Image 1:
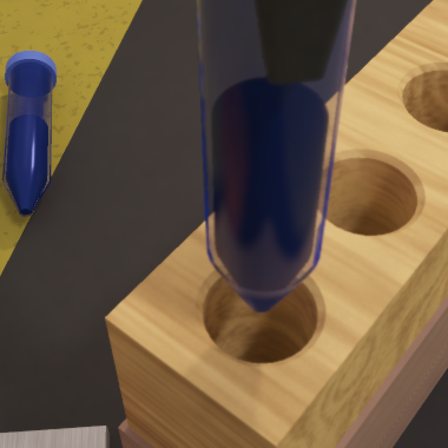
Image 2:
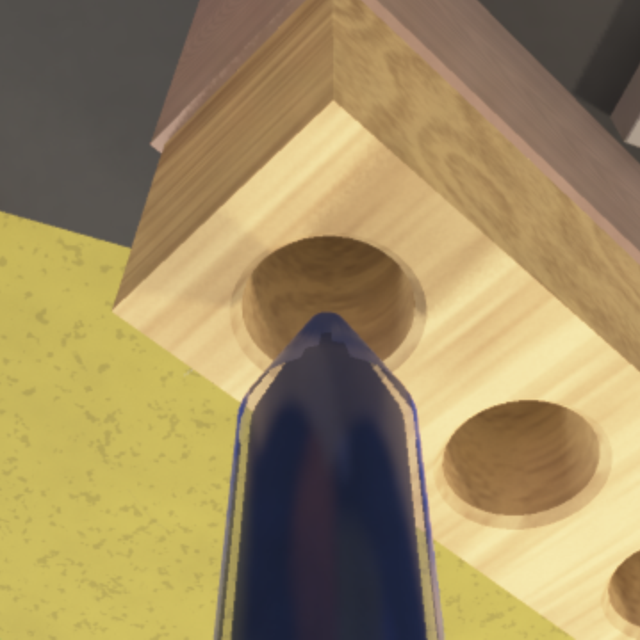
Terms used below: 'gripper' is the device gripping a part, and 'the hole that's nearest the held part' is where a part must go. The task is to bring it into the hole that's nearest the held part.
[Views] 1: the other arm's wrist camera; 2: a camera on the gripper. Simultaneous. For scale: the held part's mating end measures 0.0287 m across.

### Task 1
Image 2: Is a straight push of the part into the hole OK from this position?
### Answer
Yes. It's lined up and straight, so push it straight in.
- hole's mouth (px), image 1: (260, 308)
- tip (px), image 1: (260, 301)
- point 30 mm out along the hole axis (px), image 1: (263, 241)
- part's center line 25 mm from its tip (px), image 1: (263, 245)
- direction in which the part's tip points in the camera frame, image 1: [0.04, 0.67, 0.74]
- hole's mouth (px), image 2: (328, 315)
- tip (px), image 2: (327, 327)
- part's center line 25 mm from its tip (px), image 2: (327, 422)
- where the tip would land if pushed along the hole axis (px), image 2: (327, 315)
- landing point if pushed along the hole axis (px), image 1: (260, 308)
